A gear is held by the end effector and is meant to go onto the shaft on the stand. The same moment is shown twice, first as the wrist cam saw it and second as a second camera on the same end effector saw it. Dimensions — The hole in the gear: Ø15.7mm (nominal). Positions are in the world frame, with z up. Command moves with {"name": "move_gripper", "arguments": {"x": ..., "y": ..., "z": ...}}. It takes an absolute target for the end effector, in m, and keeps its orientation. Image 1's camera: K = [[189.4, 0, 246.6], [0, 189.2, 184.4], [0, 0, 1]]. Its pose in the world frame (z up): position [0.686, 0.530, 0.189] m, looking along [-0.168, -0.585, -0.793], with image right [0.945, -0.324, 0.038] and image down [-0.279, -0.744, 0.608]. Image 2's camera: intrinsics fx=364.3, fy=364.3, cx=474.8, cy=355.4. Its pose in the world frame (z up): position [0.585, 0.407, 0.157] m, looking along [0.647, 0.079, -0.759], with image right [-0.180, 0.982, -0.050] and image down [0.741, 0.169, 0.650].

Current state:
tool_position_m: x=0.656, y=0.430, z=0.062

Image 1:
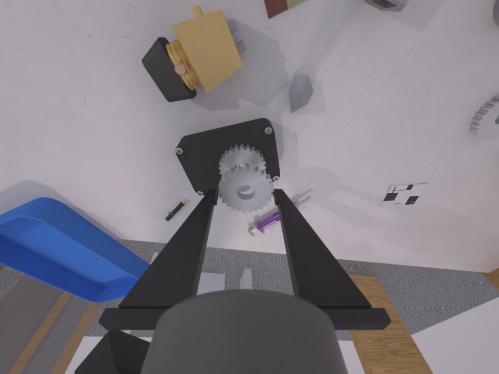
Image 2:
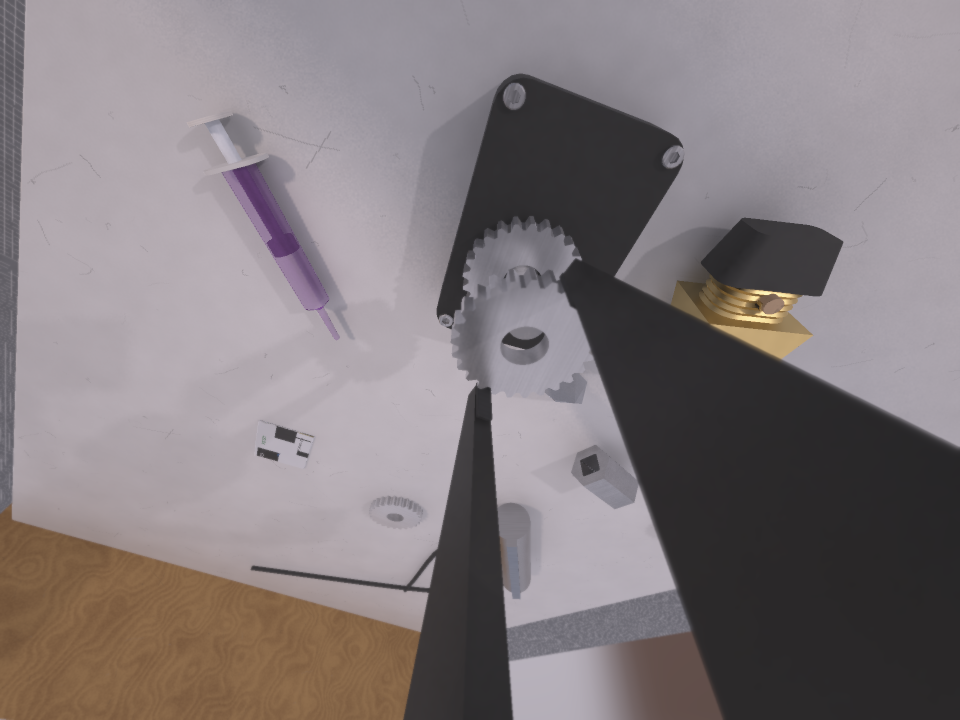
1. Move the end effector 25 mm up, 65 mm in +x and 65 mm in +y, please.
{"name": "move_gripper", "arguments": {"x": 0.721, "y": 0.495, "z": 0.087}}
